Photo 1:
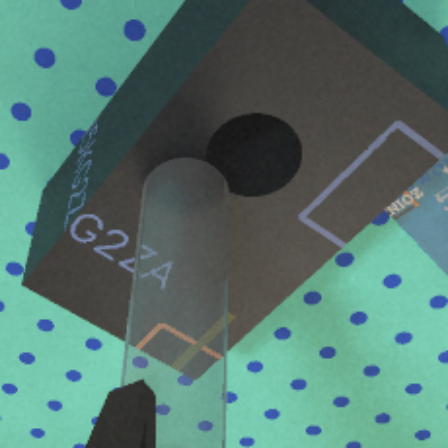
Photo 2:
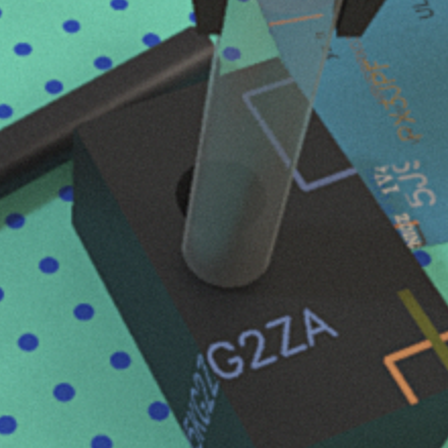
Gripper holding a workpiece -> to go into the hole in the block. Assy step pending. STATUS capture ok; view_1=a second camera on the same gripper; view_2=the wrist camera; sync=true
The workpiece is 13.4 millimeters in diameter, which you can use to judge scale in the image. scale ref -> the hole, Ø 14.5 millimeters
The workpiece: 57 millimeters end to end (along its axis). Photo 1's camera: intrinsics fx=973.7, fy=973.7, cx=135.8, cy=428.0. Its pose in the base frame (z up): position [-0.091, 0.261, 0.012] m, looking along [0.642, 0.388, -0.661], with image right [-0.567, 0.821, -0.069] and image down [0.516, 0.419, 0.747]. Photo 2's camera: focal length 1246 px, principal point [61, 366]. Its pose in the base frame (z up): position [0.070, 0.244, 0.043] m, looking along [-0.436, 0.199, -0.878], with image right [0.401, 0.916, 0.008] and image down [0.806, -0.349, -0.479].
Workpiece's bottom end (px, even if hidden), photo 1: [186, 191]
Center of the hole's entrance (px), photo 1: [253, 156]
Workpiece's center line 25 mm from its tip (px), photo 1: [179, 298]
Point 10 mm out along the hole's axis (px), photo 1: [254, 195]
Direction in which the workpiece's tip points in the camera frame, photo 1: [0.07, -0.75, 0.66]
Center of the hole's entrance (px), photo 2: [221, 196]
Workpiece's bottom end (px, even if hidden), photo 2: [225, 253]
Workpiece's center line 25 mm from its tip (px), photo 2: [248, 150]
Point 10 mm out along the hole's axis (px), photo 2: [228, 156]
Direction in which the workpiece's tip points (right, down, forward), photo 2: [-0.01, 0.48, 0.88]
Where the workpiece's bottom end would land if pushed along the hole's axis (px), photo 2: [224, 257]
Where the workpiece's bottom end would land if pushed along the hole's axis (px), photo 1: [186, 187]
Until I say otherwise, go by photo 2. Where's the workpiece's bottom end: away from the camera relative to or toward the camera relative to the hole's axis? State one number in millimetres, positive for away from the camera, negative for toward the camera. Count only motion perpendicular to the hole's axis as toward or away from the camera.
-11.3
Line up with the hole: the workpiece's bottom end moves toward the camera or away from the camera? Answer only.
Away
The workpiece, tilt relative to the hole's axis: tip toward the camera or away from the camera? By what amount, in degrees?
0°
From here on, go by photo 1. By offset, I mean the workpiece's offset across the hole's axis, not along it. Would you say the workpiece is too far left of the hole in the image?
Yes
